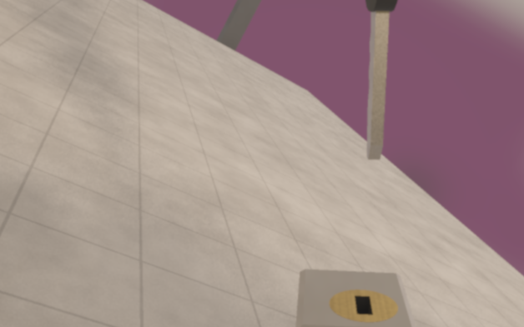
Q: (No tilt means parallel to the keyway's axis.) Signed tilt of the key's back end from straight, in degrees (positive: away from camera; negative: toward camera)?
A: -3°
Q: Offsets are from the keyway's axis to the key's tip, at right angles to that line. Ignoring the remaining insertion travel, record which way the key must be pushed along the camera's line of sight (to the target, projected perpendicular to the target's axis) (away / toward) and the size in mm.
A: Toward, 1.3 mm
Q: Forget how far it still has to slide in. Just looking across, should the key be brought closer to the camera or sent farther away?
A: closer
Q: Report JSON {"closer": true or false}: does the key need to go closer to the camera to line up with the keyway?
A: {"closer": true}
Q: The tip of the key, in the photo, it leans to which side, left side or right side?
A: right
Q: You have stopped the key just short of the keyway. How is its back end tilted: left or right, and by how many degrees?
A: Left, 2°
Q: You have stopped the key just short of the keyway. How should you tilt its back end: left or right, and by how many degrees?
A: Right, 2°
